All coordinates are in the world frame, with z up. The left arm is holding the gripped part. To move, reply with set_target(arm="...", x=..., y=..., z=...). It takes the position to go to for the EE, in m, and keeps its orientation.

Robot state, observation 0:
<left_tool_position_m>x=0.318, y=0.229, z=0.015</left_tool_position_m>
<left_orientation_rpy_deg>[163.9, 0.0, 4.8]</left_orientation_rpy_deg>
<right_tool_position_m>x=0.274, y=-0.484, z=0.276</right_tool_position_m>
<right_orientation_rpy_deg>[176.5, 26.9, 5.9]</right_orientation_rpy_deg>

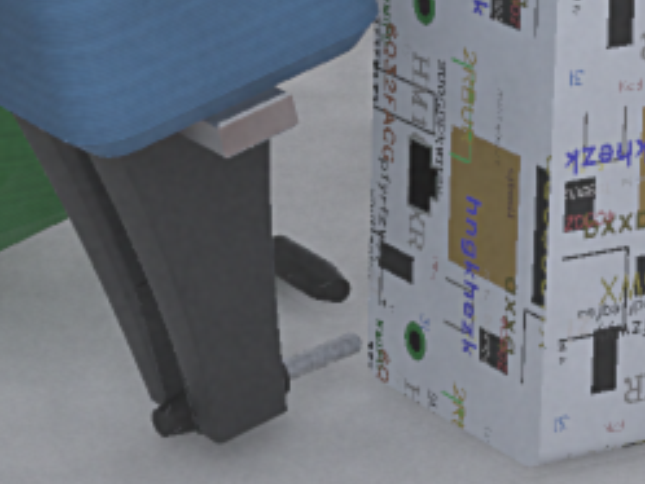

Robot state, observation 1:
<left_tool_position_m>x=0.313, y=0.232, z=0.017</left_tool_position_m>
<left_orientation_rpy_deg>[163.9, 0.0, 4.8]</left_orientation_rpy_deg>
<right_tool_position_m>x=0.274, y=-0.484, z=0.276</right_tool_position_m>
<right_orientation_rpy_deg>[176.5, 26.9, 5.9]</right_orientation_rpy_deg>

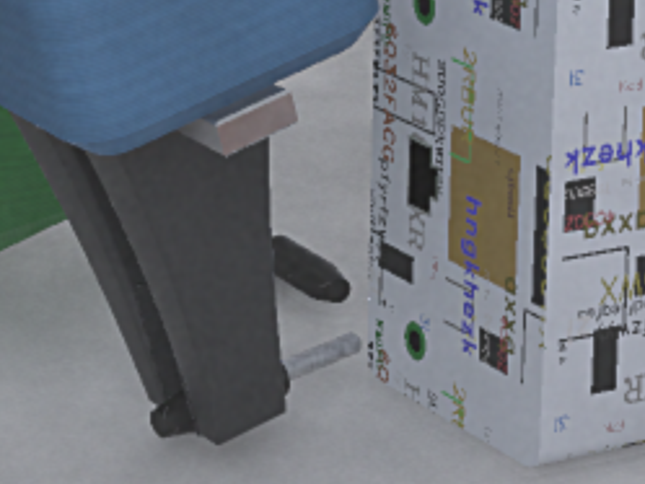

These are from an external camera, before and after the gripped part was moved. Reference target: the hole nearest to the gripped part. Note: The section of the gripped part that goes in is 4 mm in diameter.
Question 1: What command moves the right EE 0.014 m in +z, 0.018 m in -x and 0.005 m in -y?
set_target(arm="right", x=0.256, y=-0.489, z=0.290)
